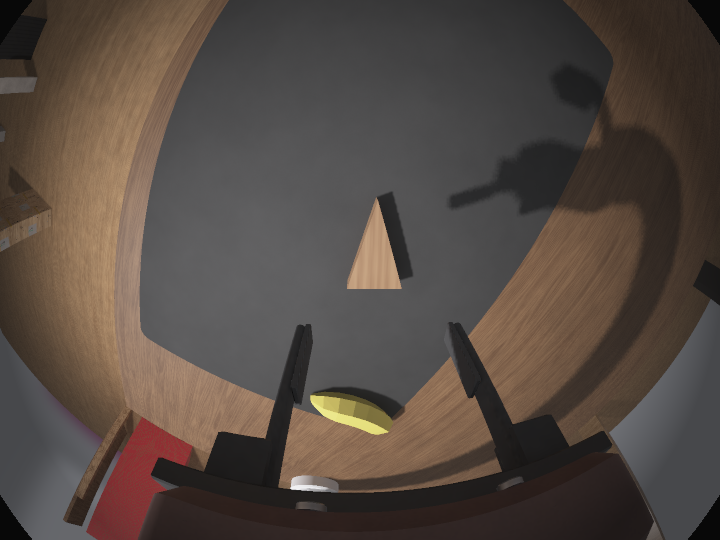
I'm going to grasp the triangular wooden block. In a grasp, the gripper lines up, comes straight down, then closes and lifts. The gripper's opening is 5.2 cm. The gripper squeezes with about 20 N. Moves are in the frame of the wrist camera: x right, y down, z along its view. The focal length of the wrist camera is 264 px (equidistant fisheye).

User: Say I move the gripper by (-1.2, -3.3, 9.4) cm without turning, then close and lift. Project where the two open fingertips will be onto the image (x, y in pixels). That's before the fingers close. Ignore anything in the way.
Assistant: (318, 257) and (389, 257)

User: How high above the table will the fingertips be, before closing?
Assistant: 0.3 cm

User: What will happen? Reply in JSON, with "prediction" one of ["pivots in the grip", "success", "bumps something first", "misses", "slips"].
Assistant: {"prediction": "bumps something first"}
